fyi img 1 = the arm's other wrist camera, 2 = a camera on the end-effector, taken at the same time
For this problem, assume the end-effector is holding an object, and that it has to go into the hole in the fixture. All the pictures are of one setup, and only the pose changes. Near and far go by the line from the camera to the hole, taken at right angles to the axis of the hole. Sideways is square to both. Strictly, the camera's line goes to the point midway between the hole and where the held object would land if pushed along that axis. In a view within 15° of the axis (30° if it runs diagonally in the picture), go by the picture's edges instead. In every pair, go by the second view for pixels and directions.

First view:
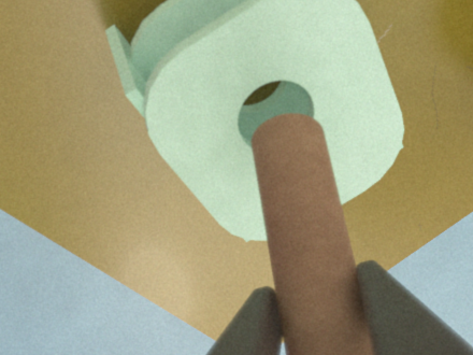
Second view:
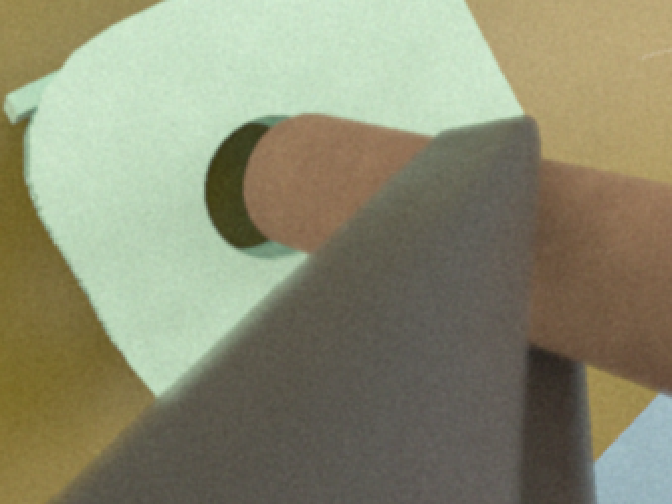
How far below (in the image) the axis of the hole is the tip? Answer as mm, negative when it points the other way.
-1.3
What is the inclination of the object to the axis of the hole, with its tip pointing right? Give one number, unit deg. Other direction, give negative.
-15
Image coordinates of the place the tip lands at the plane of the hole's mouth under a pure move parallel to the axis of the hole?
[291, 177]

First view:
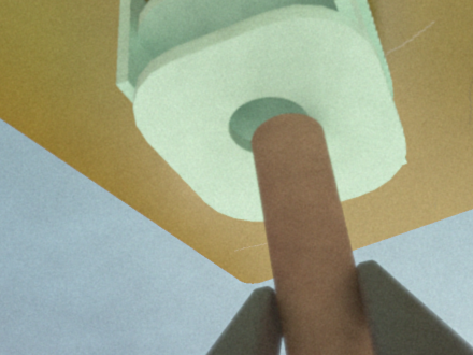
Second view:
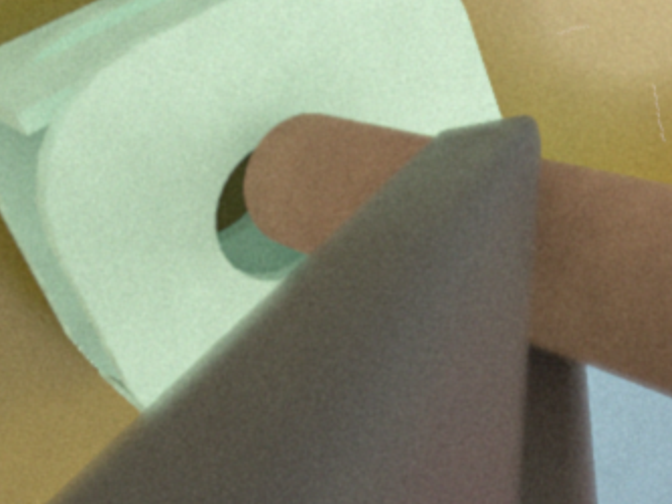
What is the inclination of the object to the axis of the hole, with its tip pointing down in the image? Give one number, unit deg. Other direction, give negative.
3
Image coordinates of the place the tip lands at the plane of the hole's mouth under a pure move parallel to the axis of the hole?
[297, 176]

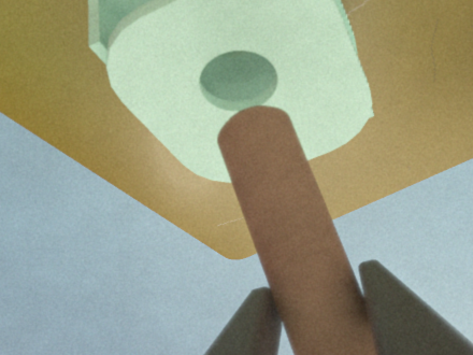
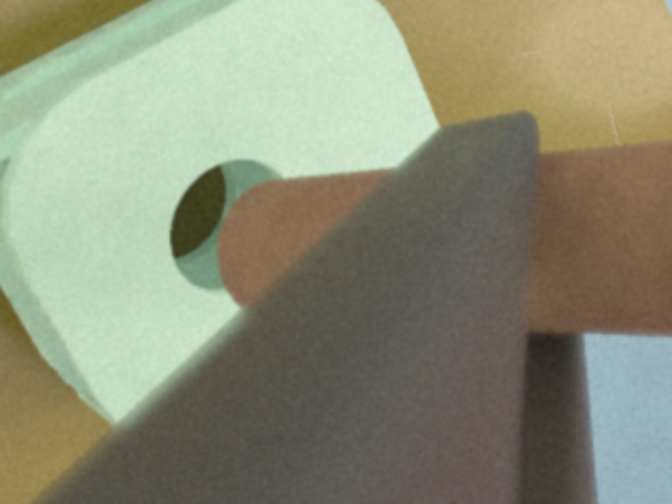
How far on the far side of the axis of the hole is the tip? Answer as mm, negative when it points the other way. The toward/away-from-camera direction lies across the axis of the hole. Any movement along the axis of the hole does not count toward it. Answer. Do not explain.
-4.1
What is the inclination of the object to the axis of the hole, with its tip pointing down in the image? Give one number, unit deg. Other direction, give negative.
13
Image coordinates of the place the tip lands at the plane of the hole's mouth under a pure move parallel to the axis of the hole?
[210, 224]
